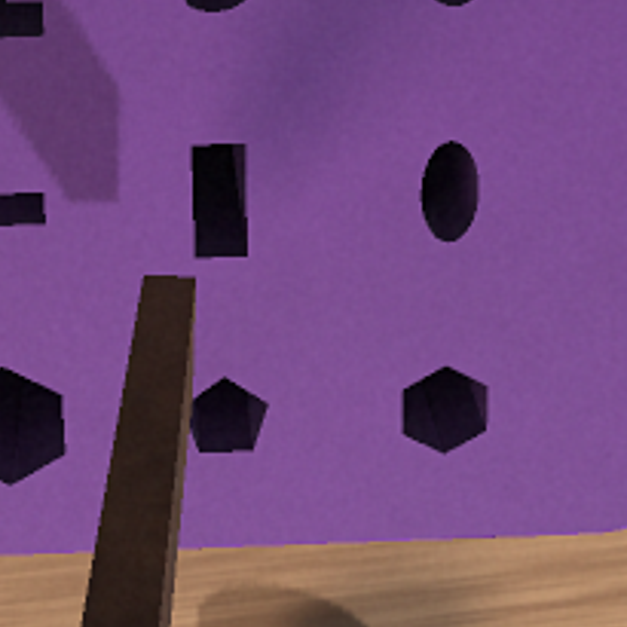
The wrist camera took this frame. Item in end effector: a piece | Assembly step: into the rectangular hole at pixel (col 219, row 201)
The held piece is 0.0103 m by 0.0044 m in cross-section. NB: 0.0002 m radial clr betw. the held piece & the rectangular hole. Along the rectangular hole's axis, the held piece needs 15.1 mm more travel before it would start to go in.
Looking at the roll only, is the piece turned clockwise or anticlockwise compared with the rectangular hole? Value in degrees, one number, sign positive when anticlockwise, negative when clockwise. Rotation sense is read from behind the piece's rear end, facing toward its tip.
-3

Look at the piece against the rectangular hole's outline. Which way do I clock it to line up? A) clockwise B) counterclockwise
B

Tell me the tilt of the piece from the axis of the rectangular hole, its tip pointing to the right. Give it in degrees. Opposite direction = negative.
4

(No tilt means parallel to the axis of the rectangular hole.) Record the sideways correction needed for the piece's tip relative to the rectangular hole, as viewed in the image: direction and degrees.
Left, 4°

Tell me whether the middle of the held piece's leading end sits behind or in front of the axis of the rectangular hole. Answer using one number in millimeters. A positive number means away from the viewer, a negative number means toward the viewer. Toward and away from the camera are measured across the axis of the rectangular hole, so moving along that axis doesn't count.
6.2

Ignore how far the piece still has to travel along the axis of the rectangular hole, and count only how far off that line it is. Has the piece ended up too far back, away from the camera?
Yes

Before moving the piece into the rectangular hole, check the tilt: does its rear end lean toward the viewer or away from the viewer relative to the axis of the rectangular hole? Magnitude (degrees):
toward, 1°

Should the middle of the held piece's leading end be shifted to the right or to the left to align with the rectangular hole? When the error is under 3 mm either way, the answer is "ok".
right

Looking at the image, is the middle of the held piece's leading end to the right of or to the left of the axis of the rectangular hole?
left
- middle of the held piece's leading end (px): [168, 333]
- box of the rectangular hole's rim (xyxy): [191, 143, 247, 258]
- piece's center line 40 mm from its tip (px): [139, 552]
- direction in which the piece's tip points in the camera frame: [0.06, -0.39, 0.92]
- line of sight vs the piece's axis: 21°
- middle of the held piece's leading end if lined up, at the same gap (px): [226, 259]
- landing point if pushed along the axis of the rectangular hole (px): [166, 270]
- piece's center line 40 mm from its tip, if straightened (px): [177, 563]
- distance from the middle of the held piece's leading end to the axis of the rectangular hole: 8.2 mm
